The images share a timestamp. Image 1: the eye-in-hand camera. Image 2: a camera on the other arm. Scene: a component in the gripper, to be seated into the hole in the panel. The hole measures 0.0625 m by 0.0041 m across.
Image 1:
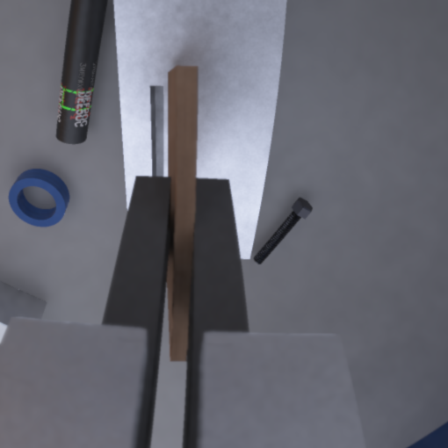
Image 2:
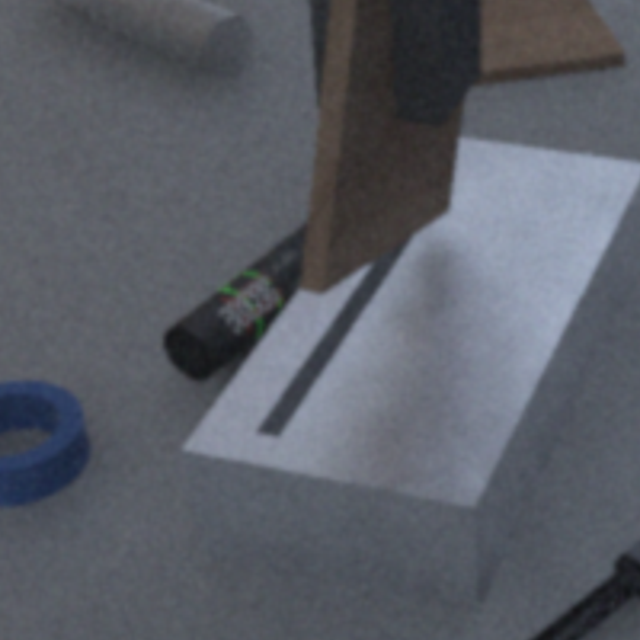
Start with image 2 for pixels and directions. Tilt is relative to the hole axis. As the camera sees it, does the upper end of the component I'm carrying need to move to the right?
No
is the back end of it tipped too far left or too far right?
right
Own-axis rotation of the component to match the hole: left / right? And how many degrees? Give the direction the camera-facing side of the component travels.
0°
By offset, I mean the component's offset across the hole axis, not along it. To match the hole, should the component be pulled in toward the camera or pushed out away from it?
Pulled in
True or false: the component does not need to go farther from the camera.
True
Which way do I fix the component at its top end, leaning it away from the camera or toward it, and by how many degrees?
Toward the camera, 15°
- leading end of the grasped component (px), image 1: (173, 175)
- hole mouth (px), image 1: (158, 172)
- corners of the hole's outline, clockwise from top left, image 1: (149, 85), (163, 85), (163, 241), (153, 241)
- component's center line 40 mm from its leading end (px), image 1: (181, 220)
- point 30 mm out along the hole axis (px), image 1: (150, 228)
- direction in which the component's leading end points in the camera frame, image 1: [0.06, -0.38, 0.92]
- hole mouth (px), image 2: (340, 327)
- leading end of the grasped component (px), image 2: (381, 248)
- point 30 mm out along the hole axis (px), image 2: (326, 173)
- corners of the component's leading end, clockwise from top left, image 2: (300, 290), (430, 208), (449, 212), (322, 295)
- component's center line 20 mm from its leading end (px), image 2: (396, 131)
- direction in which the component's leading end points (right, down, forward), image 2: [-0.15, 0.91, 0.39]
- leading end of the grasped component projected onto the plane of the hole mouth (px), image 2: (386, 310)
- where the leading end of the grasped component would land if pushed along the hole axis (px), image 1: (175, 155)
